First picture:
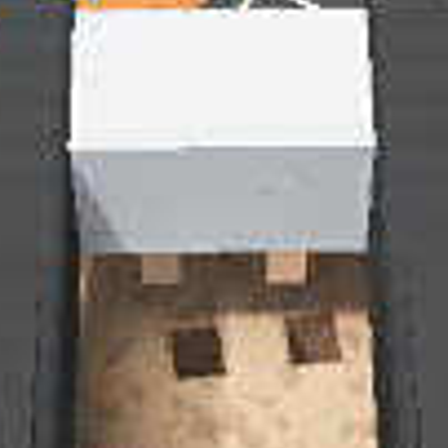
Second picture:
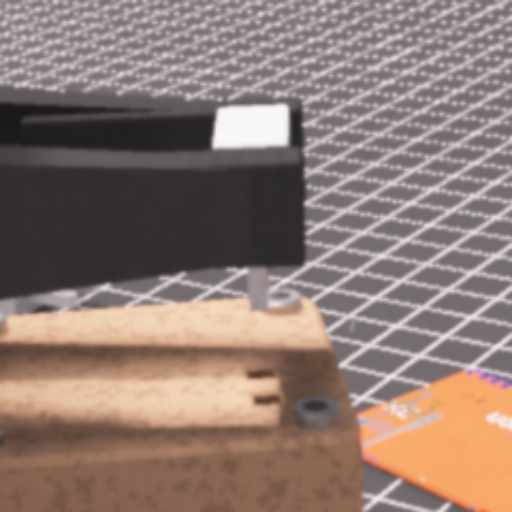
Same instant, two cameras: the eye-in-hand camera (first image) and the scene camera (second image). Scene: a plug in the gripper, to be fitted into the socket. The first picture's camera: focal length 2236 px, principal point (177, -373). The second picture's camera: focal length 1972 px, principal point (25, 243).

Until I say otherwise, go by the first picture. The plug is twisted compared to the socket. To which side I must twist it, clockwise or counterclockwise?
Counterclockwise
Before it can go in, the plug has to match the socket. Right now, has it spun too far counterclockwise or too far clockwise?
clockwise
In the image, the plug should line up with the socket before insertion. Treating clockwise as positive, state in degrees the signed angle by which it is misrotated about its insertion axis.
+7.3°
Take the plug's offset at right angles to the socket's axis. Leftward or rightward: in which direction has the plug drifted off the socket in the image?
Leftward
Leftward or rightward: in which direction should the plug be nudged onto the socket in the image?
Rightward
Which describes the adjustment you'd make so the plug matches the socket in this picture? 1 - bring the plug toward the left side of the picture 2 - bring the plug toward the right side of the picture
2
